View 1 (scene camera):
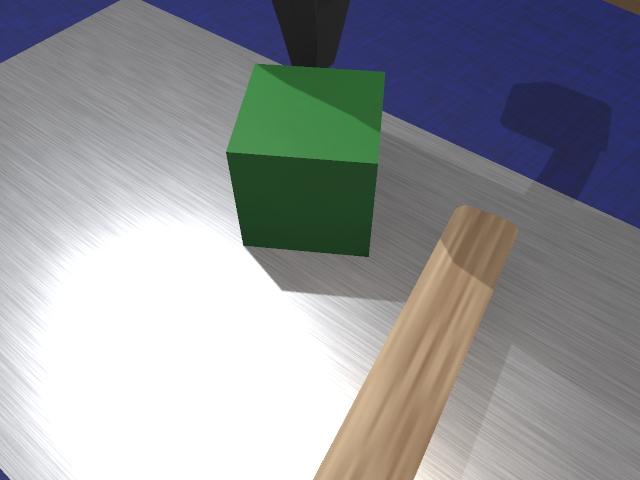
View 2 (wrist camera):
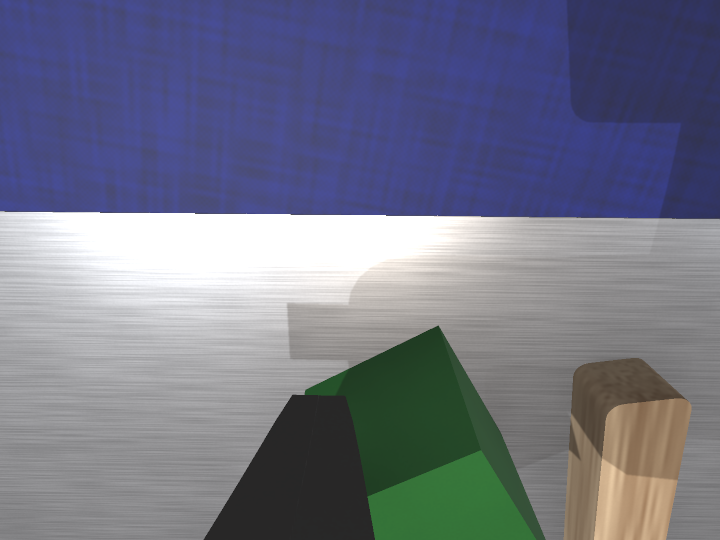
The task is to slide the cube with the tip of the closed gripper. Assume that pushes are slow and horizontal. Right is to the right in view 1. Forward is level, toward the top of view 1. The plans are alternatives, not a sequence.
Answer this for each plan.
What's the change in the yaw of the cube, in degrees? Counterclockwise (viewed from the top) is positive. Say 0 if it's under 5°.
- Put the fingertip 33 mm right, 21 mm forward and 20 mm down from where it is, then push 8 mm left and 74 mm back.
-47
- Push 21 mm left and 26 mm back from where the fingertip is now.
28
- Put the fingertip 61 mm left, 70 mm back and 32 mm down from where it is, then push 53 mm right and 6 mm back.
44
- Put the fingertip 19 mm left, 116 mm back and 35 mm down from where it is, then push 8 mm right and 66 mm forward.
-33
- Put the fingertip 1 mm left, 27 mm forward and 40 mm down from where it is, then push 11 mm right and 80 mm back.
-31
